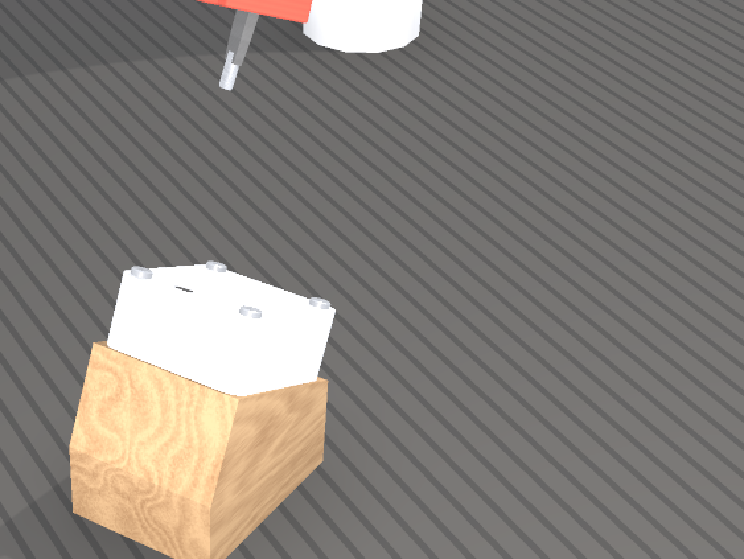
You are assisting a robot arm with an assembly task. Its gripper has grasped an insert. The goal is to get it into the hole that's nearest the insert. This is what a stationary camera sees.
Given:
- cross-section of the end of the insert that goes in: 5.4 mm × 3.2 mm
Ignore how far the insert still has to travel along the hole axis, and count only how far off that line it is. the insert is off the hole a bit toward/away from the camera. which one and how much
toward, 4.3 mm

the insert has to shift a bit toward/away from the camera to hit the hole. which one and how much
away, 4.3 mm

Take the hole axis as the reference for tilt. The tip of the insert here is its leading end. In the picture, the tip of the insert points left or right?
left

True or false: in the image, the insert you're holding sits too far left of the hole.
True
